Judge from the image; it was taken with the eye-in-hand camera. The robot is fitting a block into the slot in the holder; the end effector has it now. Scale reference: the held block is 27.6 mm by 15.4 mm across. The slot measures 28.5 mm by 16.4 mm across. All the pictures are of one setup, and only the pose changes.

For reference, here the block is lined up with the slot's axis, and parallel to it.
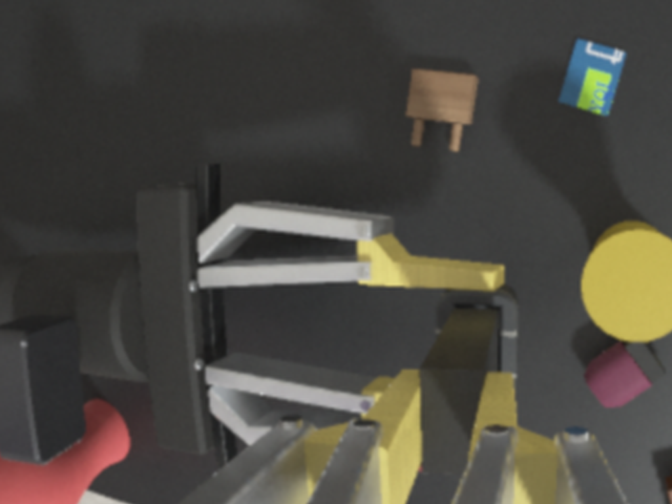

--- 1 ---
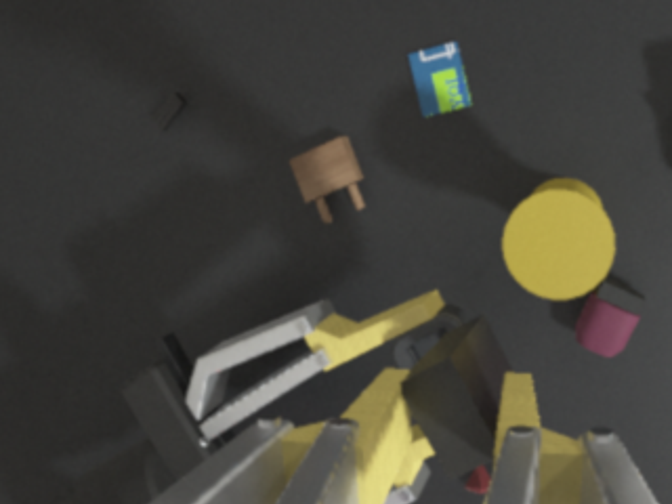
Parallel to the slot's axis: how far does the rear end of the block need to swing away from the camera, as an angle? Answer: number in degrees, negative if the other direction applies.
4

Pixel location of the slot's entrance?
[442, 371]

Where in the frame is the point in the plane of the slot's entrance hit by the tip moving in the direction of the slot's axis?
[484, 349]

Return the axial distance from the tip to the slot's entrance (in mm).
11.6 mm

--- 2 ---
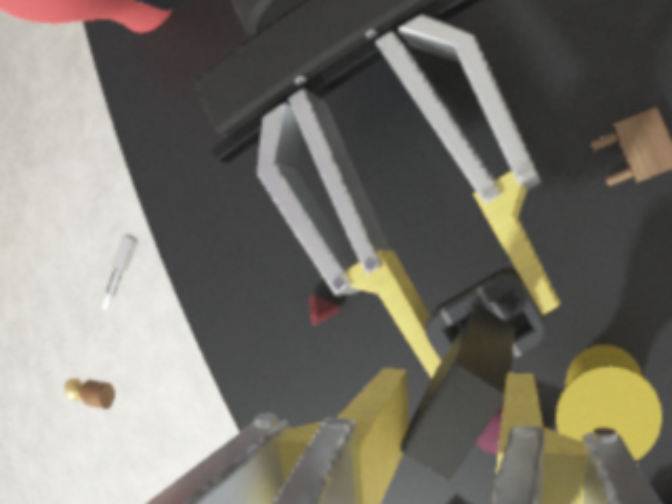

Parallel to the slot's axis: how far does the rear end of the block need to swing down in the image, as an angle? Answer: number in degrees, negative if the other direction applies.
0

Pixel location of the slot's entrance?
[489, 329]

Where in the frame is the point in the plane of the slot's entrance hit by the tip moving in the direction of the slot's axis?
[478, 340]

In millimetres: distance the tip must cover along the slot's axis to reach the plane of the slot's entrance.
Unclear from nearly end-on: about 6 to 32 mm. A side view would help.

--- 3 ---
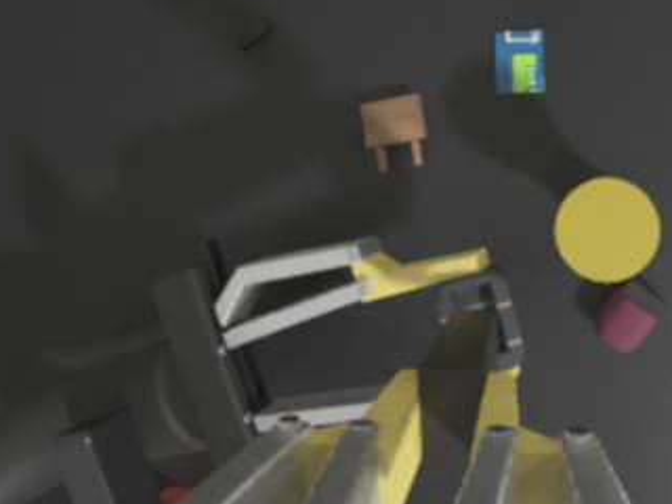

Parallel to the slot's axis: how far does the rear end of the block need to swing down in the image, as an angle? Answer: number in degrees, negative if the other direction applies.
0

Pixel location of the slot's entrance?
[478, 322]

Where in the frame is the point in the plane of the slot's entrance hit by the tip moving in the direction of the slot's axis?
[482, 328]

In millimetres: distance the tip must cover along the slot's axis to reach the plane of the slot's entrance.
Unclear from nearly end-on: about 25 to 53 mm. A side view would help.

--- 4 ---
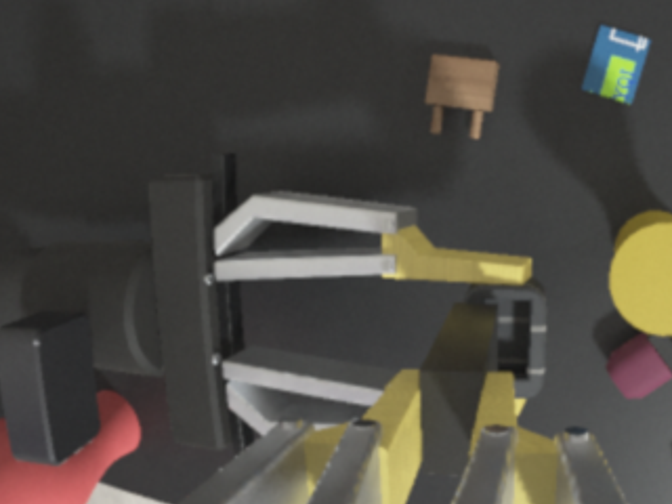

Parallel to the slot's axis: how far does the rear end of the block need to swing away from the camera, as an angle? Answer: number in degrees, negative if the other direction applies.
0

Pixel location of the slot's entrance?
[505, 339]

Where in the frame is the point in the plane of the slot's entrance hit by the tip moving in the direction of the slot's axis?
[476, 341]

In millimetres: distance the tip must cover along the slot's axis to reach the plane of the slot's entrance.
Unclear at this size: about 0 to 21 mm. A closer look would help.

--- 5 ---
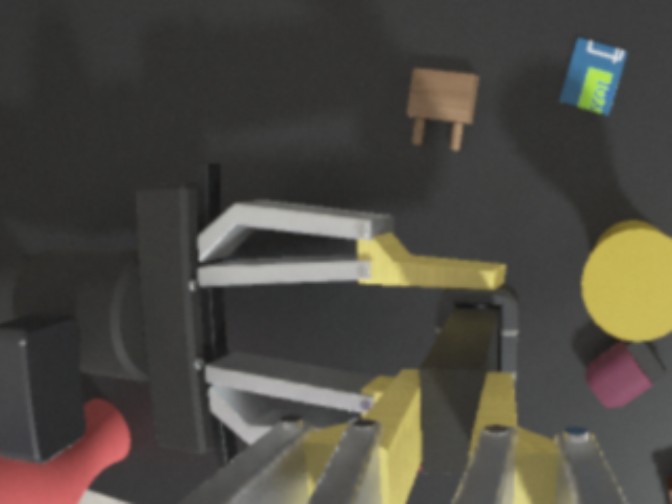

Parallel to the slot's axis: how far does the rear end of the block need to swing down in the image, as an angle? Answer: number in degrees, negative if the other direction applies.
0

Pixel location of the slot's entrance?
[476, 344]

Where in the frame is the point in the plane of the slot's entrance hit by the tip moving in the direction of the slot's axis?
[476, 345]

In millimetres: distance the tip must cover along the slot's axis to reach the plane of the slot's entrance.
Unclear from nearly end-on: about 0 to 24 mm. A side view would help.

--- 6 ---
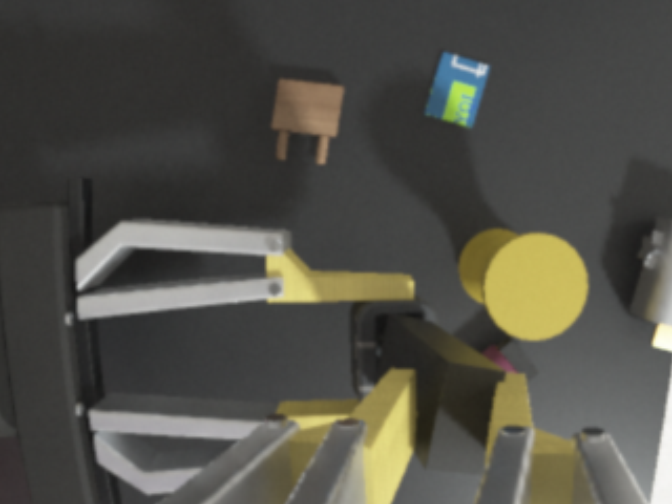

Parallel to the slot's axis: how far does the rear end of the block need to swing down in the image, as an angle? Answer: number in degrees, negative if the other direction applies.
0

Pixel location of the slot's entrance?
[400, 355]

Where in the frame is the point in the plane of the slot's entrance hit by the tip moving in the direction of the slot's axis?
[400, 354]

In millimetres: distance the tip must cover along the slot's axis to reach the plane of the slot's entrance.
Unclear at this size: about 0 to 23 mm. A closer look would help.
